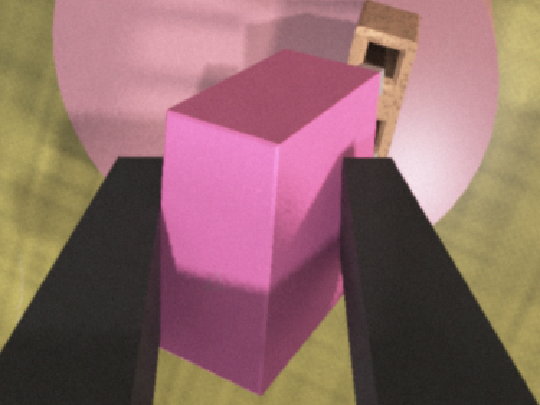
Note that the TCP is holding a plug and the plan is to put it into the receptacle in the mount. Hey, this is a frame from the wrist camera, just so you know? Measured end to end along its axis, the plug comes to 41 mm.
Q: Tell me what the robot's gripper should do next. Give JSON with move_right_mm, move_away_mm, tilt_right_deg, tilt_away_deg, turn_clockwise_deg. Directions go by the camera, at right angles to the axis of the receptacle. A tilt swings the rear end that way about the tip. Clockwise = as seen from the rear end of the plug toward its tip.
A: {"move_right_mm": -0.3, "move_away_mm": 1.3, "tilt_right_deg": 17, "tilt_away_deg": 5, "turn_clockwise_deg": 10}
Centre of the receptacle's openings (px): (370, 97)
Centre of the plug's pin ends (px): (368, 119)
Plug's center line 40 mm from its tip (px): (217, 245)
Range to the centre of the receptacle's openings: 13.3 cm
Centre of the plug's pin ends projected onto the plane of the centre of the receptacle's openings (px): (374, 90)
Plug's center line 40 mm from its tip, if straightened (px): (325, 323)
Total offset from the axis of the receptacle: 1.3 mm
